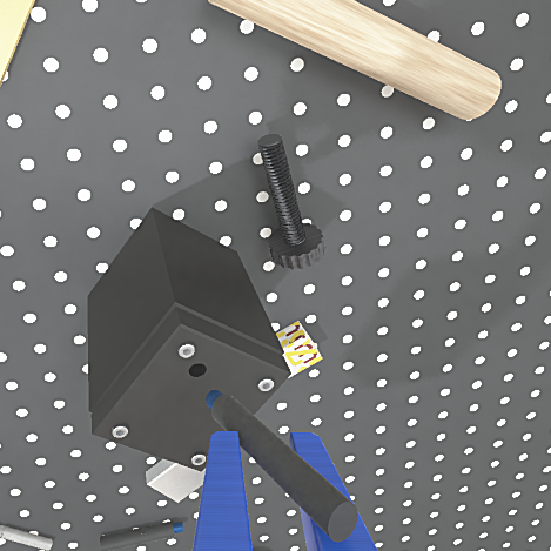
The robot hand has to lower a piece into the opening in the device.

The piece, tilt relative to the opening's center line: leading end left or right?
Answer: Left
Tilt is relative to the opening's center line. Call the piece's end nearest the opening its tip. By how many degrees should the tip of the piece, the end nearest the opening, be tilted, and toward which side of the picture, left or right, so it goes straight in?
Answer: 22° to the right
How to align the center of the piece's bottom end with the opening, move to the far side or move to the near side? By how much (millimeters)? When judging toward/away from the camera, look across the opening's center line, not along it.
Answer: Far side, 7 mm
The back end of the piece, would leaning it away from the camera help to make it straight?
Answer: Yes
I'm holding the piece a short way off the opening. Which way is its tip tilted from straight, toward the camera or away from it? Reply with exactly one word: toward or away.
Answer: away
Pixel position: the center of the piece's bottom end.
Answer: (212,397)
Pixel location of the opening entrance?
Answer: (197,370)
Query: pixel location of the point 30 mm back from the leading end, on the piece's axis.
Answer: (301,482)
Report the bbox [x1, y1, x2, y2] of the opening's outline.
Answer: [188, 363, 206, 377]
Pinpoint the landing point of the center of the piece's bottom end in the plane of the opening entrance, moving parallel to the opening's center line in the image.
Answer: (199,348)
